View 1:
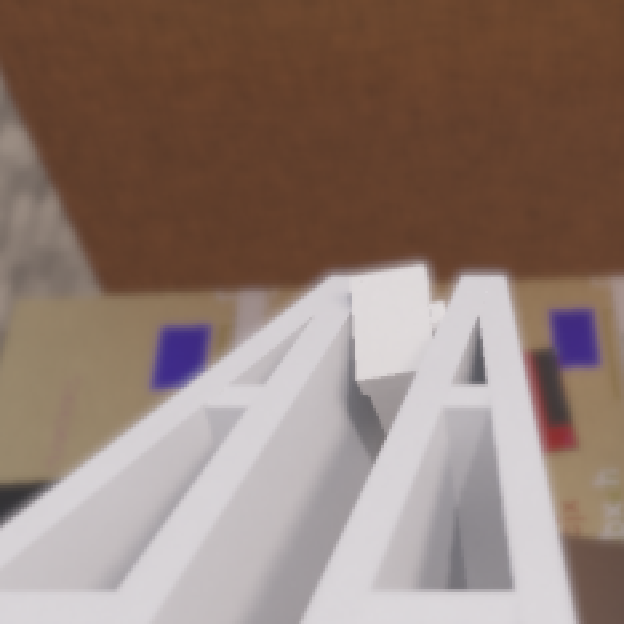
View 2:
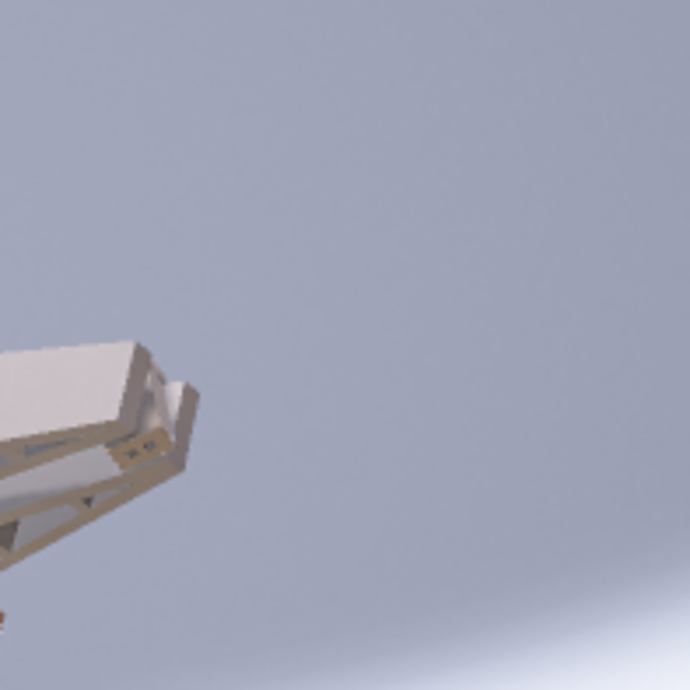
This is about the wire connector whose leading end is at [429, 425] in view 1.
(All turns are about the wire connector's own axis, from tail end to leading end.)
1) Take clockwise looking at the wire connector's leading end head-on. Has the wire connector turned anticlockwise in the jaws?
no
